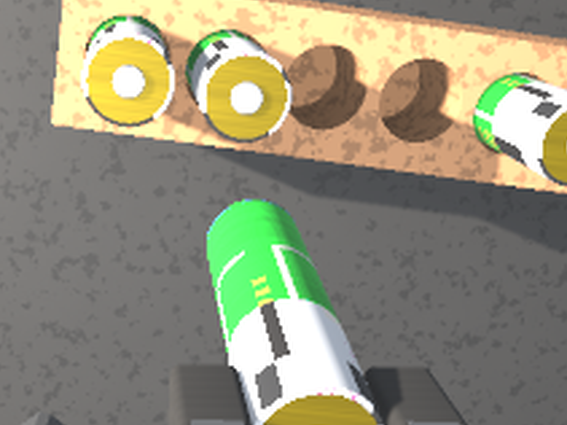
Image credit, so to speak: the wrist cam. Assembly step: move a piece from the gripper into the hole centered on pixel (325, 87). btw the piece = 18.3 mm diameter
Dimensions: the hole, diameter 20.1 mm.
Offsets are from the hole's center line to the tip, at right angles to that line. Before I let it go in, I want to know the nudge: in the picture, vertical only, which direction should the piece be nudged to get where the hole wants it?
Up
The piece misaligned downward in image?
Yes
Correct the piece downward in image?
No
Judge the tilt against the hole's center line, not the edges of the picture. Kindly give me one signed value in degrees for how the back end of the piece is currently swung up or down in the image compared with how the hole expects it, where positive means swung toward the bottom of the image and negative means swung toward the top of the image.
+5.6°
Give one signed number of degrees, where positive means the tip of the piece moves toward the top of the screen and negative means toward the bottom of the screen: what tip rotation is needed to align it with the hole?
-5.6
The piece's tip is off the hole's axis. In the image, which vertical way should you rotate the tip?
Down
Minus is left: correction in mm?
22.6 mm
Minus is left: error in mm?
-22.6 mm
